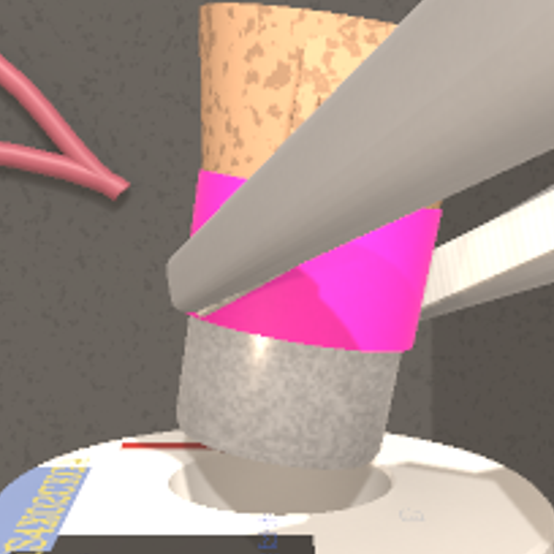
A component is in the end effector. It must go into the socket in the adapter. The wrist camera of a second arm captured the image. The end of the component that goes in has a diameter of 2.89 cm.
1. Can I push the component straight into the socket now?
No. Tilt the component's rear end 9.5° to the left and 2.1° nearer to the camera, pivoting on its leading end. Move the component 9.6 mm nearer to the camera. Then guide it straight in.
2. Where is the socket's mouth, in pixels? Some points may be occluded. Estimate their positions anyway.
(279, 476)
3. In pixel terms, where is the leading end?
(276, 439)
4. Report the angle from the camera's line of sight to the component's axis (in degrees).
76.6°
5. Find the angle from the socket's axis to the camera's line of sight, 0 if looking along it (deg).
72.4°
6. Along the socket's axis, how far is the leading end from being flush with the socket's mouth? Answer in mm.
2.5 mm
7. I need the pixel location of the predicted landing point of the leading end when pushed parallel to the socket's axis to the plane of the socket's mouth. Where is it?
(276, 456)
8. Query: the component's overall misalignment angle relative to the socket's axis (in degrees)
9.7°
